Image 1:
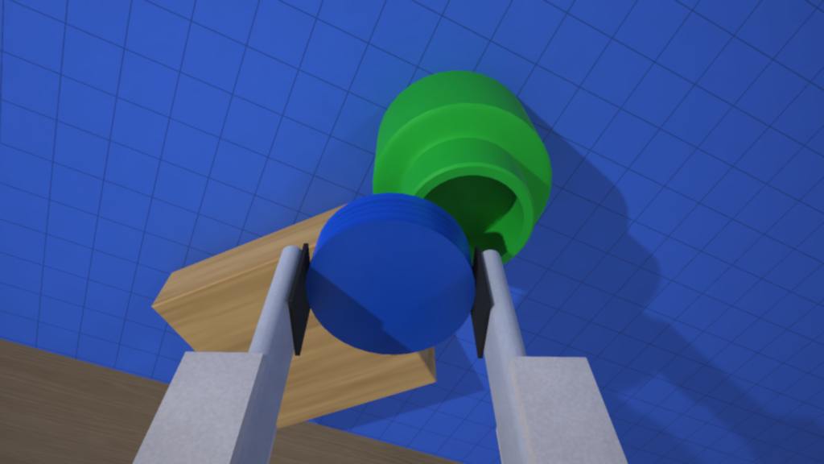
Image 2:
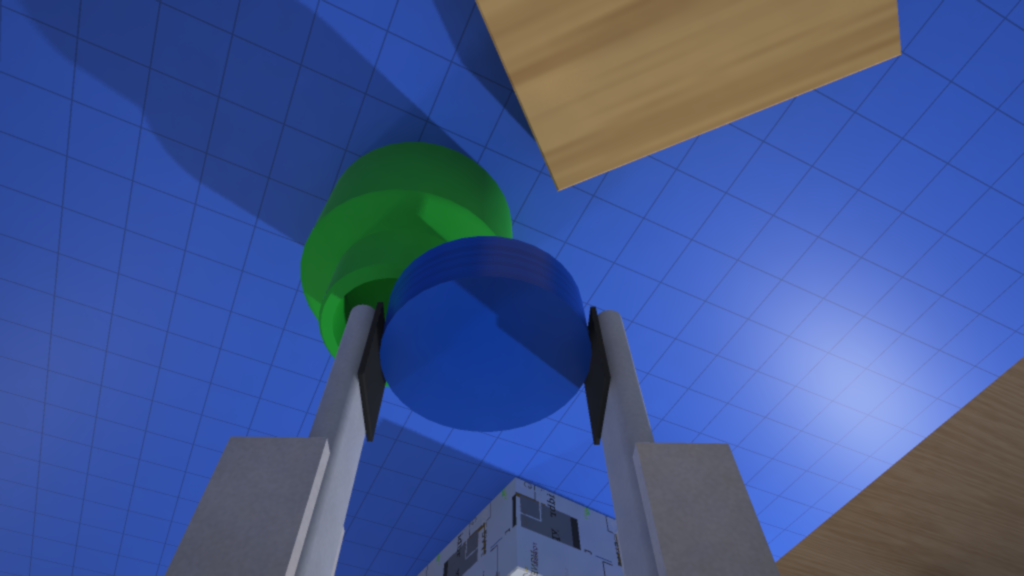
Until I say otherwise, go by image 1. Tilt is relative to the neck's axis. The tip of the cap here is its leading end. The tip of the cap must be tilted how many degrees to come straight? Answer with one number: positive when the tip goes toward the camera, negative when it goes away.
+2.7°

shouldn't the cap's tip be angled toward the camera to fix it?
yes

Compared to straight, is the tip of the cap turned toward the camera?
No

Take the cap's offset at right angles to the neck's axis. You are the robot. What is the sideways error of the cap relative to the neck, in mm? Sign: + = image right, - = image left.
-24.7 mm

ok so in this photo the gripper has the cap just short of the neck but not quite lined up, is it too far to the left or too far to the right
too far to the left

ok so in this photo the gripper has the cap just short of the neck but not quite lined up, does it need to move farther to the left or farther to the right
farther to the right

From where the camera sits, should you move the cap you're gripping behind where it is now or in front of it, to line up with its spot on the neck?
In front

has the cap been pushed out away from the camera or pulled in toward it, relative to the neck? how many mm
pushed out away from the camera, 7.4 mm

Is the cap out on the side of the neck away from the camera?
Yes
